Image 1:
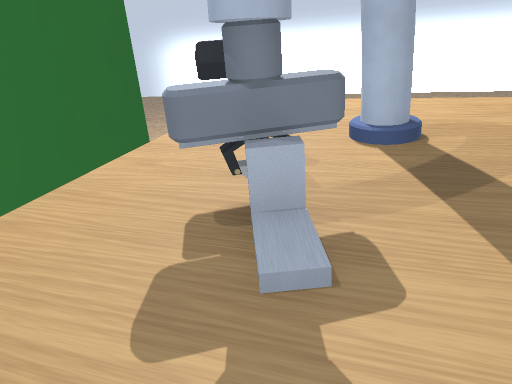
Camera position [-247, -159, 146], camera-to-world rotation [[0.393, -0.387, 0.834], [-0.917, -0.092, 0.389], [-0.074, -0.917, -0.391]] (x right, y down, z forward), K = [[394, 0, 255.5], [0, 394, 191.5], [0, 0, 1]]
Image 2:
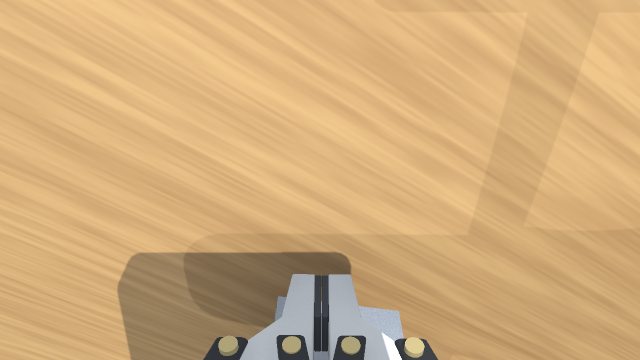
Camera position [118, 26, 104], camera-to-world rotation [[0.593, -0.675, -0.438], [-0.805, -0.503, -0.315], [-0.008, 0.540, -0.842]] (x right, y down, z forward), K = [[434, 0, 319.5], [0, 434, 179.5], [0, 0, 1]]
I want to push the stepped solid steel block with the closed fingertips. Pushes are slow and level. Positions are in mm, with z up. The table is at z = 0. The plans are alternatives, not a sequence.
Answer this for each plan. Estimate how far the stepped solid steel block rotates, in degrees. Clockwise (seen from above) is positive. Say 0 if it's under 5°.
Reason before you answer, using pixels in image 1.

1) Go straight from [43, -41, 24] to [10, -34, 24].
Center of mass: [280, 207]
Path: [272, 178] to [249, 192]
Looking along the push, its line passes 32 mm right of the center of mass.
Pushing on the right turns it counterclockwise.
Answer: -10

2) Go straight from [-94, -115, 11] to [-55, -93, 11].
Center of mass: [280, 207]
Path: [314, 312] to [297, 263]
The line of the push goes through the center of mass.
That leaves almost no lever to turn it.
Answer: 0

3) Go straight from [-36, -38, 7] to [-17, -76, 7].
Center of mass: [280, 207]
Path: [231, 241] to [290, 236]
Looking along the push, its line passes 18 mm right of the center of mass.
Pushing on the right turns it counterclockwise.
Answer: -37

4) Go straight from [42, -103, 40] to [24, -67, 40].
Center of mass: [280, 207]
Path: [346, 166] to [294, 171]
Looking along the push, its line passes 23 mm right of the center of mass.
Pushing on the right turns it counterclockwise.
Answer: -27

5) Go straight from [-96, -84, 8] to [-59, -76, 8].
Center of mass: [280, 207]
Path: [257, 308] to [268, 267]
Looking along the push, its line passes 1 mm left of the center of mass.
That leaves almost no lever to turn it.
Answer: 0
